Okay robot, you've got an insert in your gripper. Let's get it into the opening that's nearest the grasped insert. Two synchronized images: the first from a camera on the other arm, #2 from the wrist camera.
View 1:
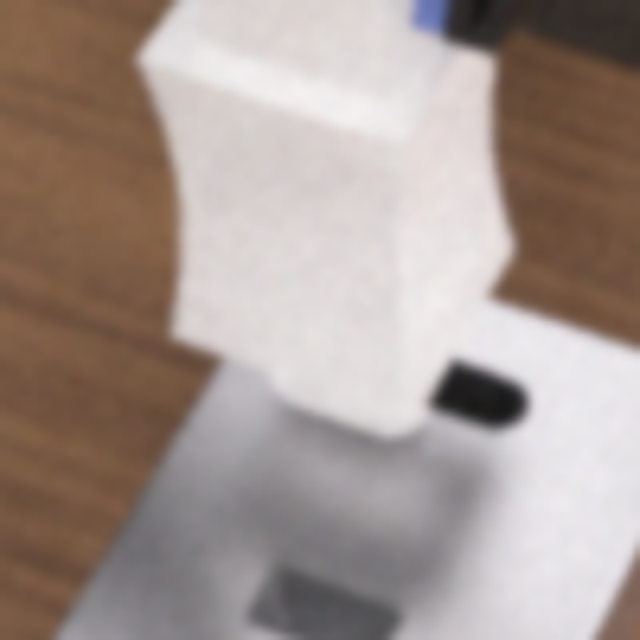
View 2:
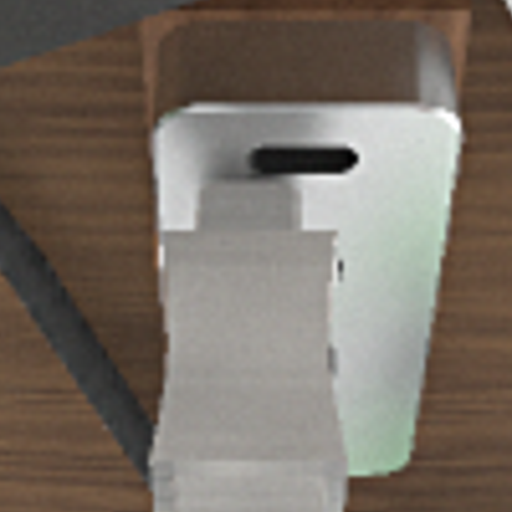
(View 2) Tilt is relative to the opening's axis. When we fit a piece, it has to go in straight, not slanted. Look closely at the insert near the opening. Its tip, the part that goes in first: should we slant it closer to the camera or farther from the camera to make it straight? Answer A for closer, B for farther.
A
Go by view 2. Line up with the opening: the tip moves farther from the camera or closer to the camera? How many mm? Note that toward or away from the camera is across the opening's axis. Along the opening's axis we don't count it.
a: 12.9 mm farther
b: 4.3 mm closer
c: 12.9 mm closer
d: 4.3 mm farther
b
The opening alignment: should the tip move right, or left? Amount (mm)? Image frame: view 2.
6.0 mm right
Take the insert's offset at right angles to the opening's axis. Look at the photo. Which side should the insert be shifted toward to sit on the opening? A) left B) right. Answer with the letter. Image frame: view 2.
B
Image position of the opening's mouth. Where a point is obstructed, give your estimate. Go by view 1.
[451, 386]
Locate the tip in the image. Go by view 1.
[350, 396]
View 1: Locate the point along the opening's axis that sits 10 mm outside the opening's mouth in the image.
[448, 301]
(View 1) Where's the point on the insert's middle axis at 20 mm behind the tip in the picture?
[339, 213]
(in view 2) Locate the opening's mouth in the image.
[303, 159]
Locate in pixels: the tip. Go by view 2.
[249, 193]
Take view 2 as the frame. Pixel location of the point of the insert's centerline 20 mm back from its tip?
[248, 342]
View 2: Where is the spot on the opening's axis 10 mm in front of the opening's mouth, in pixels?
[305, 233]
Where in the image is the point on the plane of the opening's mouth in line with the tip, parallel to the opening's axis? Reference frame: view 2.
[249, 185]
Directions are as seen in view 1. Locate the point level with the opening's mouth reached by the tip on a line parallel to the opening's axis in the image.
[350, 406]
